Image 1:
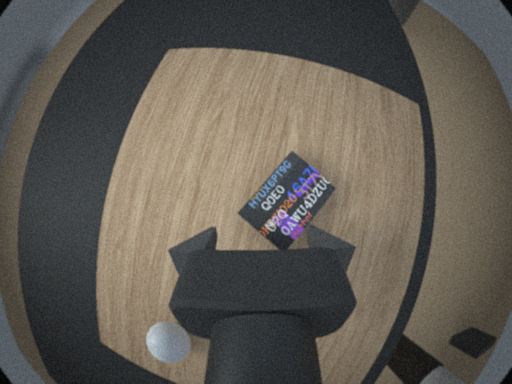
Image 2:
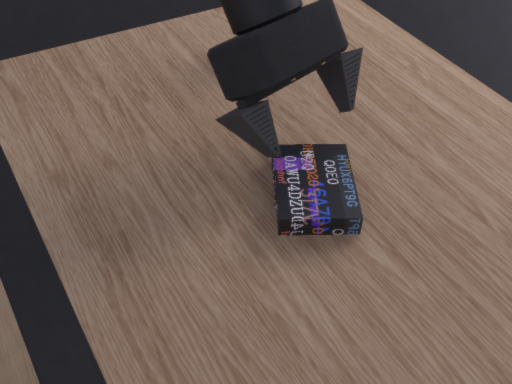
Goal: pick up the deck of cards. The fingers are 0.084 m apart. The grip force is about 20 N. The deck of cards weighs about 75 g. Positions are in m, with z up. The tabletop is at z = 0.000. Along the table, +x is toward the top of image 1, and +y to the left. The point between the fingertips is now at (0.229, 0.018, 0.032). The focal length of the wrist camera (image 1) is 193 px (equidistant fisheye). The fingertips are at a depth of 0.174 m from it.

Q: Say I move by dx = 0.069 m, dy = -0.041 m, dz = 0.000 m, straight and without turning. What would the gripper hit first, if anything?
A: Nothing

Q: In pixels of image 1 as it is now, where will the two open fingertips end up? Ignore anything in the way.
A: (260, 158) and (342, 159)

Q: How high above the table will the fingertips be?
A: 0.032 m

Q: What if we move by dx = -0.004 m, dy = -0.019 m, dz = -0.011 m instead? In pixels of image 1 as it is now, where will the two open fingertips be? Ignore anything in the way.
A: (238, 235) and (322, 232)

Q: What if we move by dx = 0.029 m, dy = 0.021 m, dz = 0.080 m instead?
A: (151, 188) and (301, 185)

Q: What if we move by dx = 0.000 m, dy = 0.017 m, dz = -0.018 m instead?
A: (205, 229) and (286, 229)

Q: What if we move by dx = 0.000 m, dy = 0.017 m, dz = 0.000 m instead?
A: (199, 231) and (289, 230)

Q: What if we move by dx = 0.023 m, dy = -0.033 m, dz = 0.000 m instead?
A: (252, 207) and (338, 205)

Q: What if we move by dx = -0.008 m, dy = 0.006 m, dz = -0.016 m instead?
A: (214, 238) and (297, 237)

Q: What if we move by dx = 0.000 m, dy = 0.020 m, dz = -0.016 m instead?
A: (201, 229) and (283, 229)

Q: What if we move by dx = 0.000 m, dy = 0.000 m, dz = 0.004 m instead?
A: (215, 232) and (307, 230)
